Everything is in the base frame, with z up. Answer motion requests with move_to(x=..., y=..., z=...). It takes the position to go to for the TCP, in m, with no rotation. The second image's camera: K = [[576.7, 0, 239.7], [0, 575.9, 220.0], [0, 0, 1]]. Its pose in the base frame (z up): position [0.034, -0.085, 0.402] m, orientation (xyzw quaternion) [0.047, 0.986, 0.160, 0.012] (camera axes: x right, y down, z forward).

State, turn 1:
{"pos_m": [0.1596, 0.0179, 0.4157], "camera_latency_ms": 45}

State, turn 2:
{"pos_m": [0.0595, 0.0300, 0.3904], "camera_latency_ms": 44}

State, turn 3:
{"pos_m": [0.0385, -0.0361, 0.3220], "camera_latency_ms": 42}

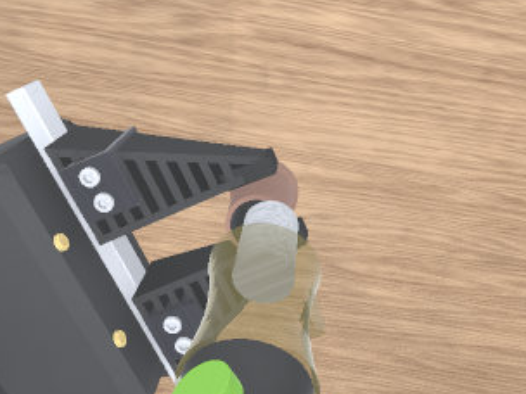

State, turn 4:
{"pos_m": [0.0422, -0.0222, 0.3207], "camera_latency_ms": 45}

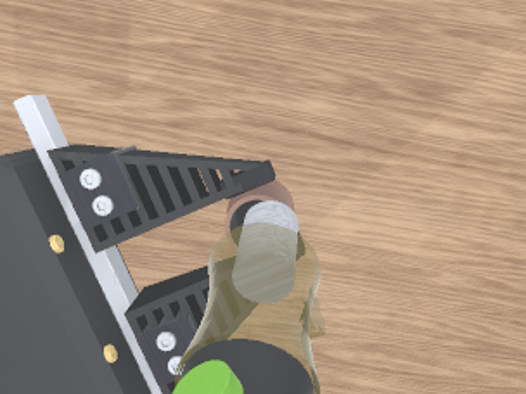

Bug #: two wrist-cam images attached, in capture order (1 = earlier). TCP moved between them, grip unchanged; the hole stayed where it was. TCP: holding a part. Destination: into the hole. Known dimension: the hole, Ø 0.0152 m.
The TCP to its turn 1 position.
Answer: move_to(x=0.1596, y=0.0179, z=0.4157)
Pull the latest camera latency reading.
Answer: 45 ms
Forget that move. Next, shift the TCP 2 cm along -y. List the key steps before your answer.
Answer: Now at [0.0422, -0.0222, 0.3207]
Move by [0.0000, -0.0200, 0.0000]
x: 0.0422 + 0.0000 = 0.0422
y: -0.0222 - 0.0200 = -0.0422
z: 0.3207 + 0.0000 = 0.3207
=> move_to(x=0.0422, y=-0.0422, z=0.3207)
